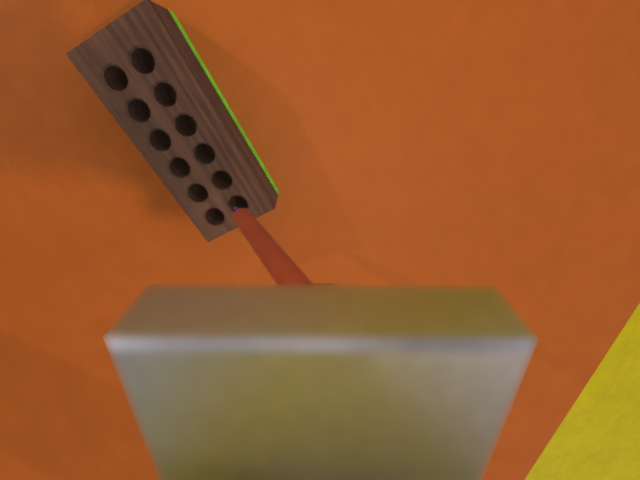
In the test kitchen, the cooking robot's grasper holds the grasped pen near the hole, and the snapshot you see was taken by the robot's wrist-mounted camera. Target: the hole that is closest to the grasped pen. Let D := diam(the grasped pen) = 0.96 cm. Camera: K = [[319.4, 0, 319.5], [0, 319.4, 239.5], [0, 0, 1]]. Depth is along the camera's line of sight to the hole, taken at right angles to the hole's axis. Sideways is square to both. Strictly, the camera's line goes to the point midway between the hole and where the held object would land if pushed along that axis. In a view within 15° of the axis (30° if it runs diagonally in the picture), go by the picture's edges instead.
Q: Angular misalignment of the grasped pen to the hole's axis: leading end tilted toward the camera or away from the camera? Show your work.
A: Leading end at [235, 208]
50 mm back along its center line: [259, 239]
If it were straight, that would be at [212, 249]
The difference has a component of 25.2 px toward the camera
At about 2.01 px/mm, that's 25.2 / 2.01 = 12.5 mm
Its tail end leans asin(12.5 / 50) = 14° that way, so its leading end points away from the camera
Answer: Away

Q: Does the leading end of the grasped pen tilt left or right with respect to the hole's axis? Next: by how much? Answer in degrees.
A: Left, 18 deg

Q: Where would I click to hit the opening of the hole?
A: [237, 205]

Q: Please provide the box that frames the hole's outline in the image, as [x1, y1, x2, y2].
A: [228, 196, 247, 214]

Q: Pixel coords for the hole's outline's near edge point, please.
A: [242, 197]

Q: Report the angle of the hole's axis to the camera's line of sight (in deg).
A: 23 deg

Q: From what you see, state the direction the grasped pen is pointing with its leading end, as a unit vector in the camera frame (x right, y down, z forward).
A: [-0.44, -0.36, 0.82]

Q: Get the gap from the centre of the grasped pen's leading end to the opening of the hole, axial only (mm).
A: 3.0 mm

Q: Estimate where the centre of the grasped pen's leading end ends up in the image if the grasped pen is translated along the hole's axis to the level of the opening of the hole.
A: [236, 206]
